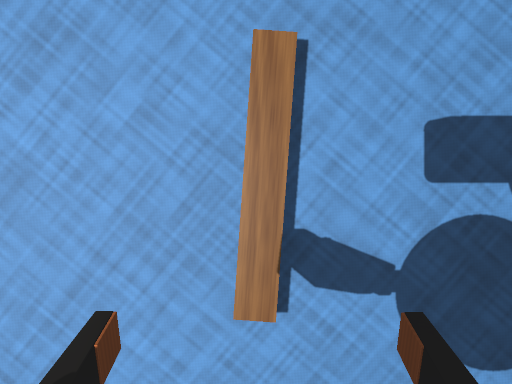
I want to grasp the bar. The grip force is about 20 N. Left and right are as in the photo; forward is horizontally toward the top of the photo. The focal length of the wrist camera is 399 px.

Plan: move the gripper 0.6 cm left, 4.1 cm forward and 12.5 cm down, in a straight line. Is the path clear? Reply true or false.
true

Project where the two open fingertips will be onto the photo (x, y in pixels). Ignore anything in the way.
(181, 182) and (317, 182)

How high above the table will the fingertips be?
1.7 cm
